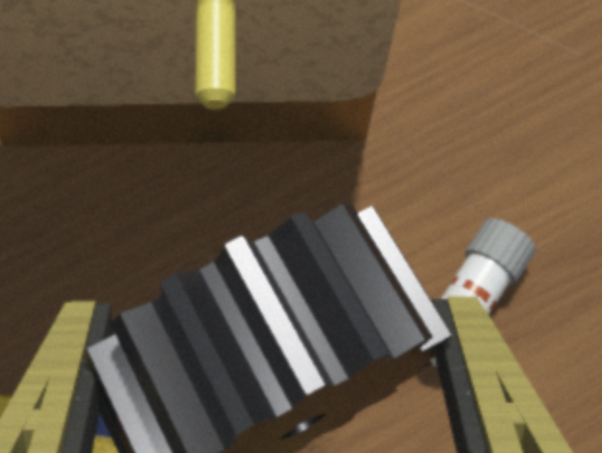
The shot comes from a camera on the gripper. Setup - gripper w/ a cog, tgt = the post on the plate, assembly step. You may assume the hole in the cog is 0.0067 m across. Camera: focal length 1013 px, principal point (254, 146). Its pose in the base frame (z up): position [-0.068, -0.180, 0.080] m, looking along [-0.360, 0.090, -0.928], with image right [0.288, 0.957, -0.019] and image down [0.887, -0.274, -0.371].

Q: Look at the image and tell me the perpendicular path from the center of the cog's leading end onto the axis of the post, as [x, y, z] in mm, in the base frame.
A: [-0.9, -3.3, -11.8]
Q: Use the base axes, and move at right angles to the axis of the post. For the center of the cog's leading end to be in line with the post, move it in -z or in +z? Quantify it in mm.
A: 11.8 mm -z
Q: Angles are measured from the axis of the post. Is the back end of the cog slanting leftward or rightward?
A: It slants rightward.
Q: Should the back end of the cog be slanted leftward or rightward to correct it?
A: It should be slanted leftward.
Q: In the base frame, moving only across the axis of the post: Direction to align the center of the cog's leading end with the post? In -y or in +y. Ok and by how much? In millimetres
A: 3.3 mm -y
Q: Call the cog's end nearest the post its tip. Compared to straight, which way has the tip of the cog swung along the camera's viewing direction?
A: Away from the camera
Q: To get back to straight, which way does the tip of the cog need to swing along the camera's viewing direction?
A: Toward the camera
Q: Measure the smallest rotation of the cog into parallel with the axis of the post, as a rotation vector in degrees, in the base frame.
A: [1, 2, -27]
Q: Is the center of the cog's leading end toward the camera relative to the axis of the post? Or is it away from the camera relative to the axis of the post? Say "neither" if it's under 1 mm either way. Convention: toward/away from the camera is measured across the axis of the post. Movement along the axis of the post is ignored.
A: Toward
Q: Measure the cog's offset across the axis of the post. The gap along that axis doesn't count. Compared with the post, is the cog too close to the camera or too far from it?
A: Too close
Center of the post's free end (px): (215, 104)
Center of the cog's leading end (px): (234, 297)
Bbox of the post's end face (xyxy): [204, 100, 226, 109]
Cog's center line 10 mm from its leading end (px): (269, 362)
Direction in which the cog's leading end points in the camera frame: [-0.47, -0.80, 0.37]
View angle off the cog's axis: 75 degrees
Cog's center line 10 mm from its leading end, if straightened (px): (234, 371)
